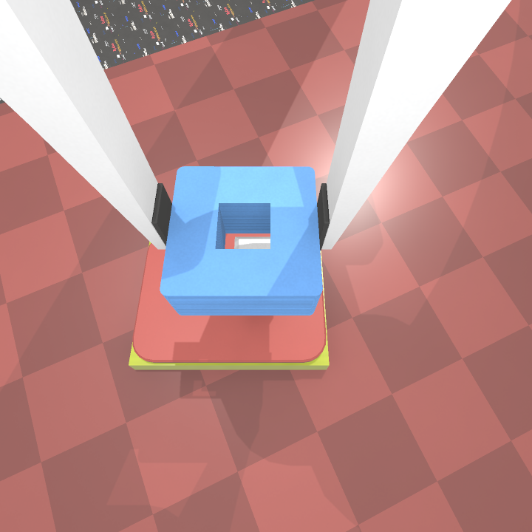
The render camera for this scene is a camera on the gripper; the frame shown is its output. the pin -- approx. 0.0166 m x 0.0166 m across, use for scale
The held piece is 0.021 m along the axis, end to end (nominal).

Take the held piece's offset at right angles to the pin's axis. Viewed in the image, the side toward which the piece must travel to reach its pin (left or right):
Right
